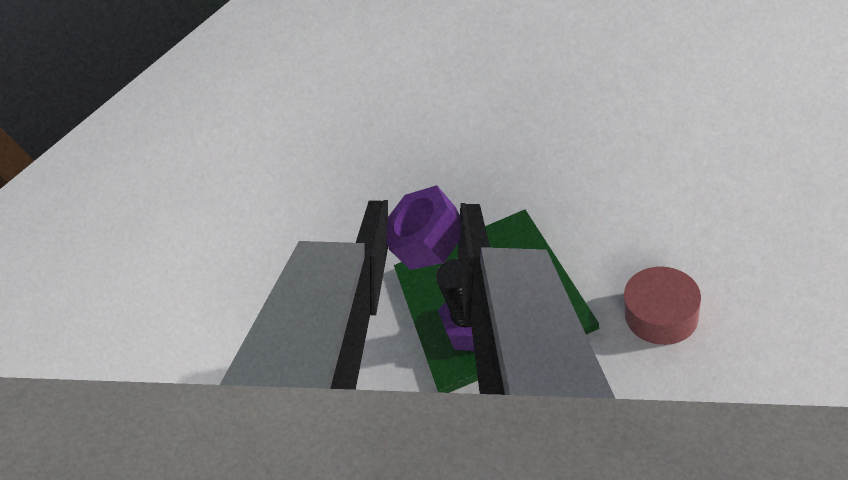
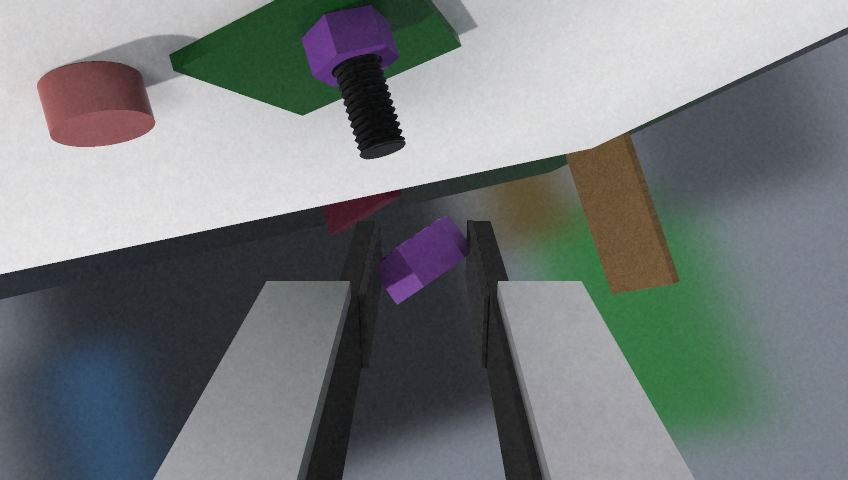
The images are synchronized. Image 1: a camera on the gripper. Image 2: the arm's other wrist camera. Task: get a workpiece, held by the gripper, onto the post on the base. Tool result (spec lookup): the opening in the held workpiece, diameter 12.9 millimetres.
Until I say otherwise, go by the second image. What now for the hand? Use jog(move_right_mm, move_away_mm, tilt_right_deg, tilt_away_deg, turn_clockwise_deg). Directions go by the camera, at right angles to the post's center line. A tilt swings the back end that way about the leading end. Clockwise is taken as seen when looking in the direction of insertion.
jog(0.2, 5.8, -18, 0, 0)
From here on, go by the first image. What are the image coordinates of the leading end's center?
[434, 238]
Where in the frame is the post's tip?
[453, 272]
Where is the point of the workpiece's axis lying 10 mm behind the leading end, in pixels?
[413, 217]
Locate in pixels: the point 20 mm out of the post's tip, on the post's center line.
[436, 230]
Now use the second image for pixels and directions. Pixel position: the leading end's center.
[410, 240]
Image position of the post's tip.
[383, 151]
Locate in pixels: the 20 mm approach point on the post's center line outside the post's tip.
[408, 229]
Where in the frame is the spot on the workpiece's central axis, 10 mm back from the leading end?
[435, 276]
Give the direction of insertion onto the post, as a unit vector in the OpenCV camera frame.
[-0.30, -0.95, 0.06]
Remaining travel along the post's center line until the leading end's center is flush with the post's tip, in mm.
23 mm
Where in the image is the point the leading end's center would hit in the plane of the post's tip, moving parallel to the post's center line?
[381, 146]
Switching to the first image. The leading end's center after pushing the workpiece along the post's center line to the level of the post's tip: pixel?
[453, 287]
